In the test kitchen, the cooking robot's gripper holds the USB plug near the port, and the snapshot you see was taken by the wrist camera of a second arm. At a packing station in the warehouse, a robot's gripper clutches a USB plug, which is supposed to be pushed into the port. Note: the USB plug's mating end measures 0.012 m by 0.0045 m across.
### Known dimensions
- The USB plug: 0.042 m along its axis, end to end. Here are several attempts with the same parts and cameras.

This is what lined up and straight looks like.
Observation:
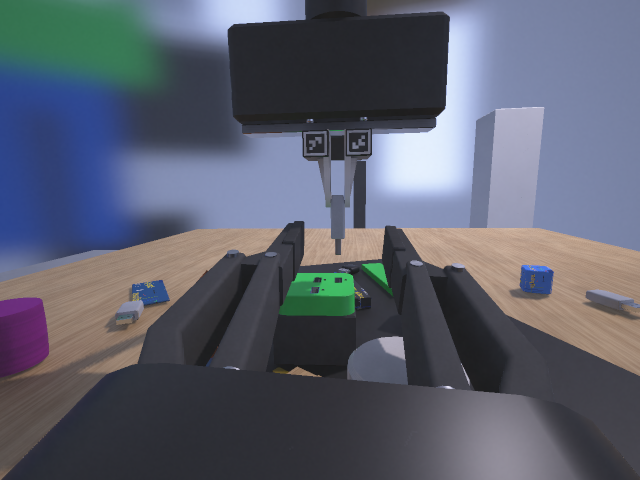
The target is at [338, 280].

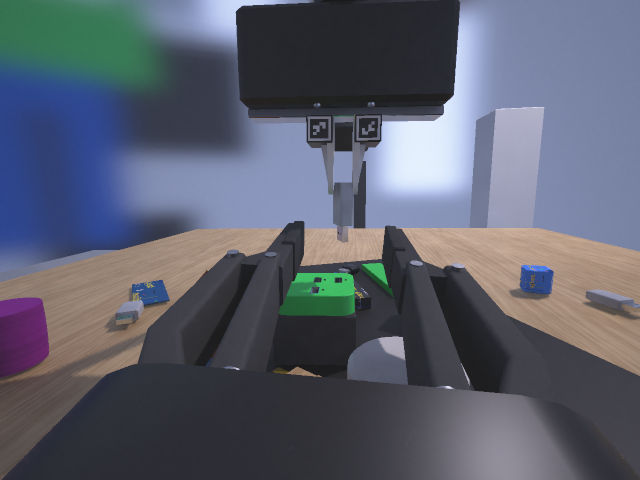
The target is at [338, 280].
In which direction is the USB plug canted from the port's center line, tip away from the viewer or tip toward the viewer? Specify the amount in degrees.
0°
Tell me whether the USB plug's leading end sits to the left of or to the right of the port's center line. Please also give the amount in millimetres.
3.1 mm right
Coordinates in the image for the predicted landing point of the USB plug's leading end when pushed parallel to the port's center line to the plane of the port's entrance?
[342, 279]
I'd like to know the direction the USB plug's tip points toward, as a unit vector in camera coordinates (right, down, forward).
[0.00, 0.98, 0.17]

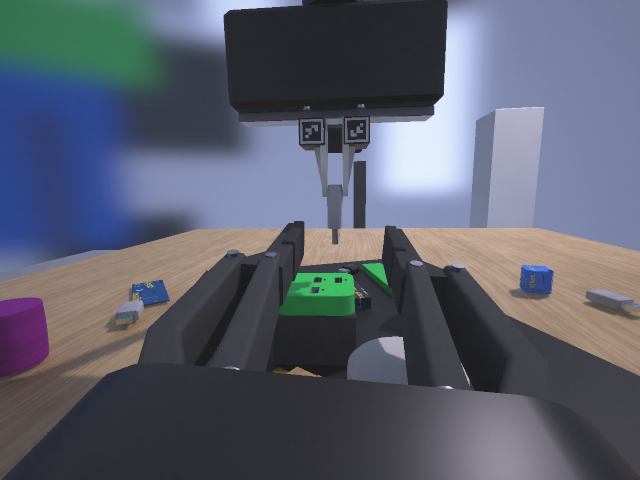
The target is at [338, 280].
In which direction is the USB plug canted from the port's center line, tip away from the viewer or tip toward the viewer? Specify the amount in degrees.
2° away
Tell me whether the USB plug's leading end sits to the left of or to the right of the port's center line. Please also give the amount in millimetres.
1.6 mm left
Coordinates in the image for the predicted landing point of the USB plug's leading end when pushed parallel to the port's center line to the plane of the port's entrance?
[336, 279]
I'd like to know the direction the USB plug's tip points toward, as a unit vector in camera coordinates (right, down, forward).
[0.02, 0.98, 0.21]

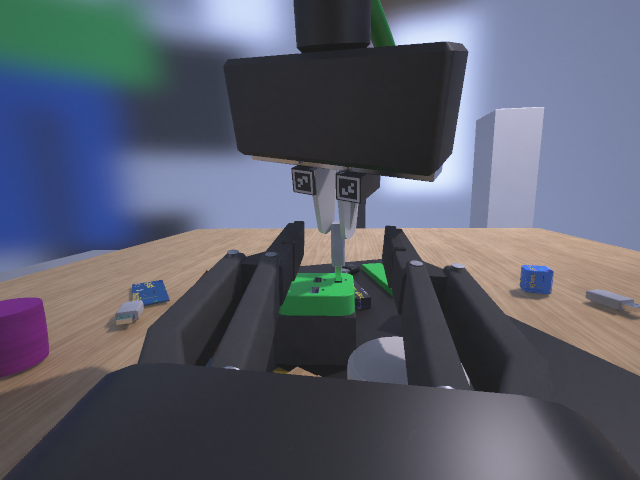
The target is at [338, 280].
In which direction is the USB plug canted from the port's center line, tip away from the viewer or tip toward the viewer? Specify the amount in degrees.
0°
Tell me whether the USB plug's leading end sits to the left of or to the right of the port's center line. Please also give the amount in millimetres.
0.0 mm
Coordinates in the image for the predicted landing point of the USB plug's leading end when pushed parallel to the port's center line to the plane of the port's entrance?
[338, 279]
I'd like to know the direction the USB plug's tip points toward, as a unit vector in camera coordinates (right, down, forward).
[0.02, 0.98, 0.17]

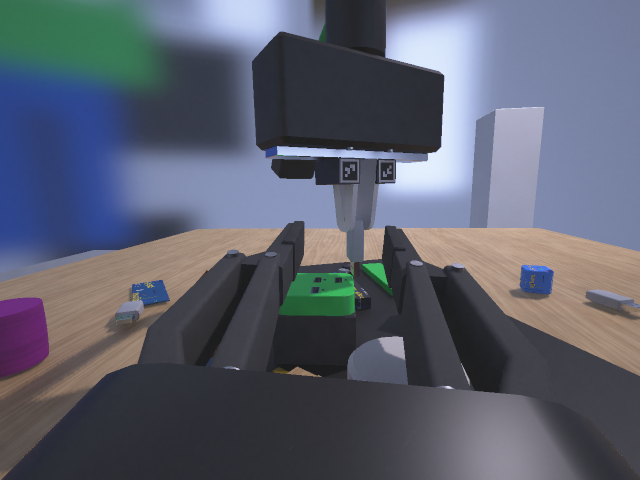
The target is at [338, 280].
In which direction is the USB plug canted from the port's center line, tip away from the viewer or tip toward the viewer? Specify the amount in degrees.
3° away
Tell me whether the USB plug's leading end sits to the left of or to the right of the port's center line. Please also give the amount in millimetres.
12.4 mm right
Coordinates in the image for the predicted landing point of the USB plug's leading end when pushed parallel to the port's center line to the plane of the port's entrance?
[354, 277]
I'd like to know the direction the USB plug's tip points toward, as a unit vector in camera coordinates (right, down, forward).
[0.02, 0.98, 0.21]
